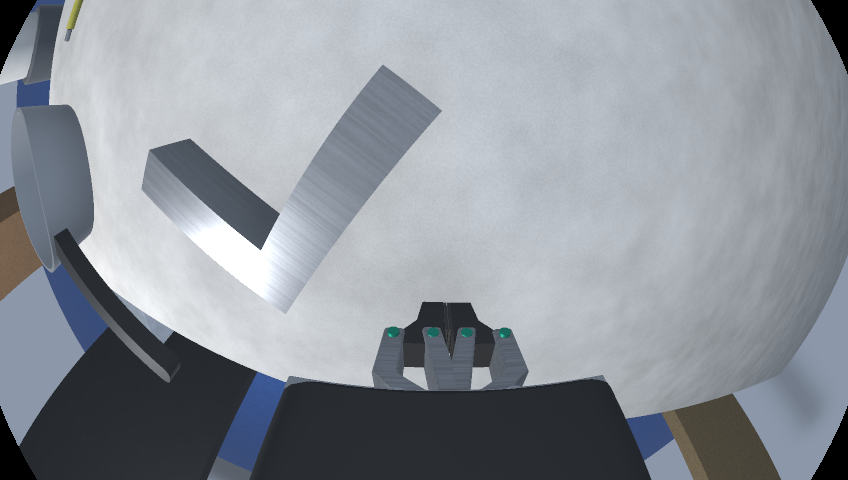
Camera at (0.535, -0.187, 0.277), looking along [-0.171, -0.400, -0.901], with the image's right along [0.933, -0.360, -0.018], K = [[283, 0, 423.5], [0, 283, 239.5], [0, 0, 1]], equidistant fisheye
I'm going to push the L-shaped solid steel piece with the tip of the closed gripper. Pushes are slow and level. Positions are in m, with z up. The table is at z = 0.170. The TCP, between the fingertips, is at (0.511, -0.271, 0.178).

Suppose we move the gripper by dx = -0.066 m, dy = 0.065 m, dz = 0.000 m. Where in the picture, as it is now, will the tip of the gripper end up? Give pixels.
(258, 241)

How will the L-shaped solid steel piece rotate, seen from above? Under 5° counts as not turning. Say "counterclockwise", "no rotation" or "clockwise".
clockwise

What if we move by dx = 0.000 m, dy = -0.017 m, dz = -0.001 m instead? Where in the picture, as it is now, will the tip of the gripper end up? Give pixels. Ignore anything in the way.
(455, 336)
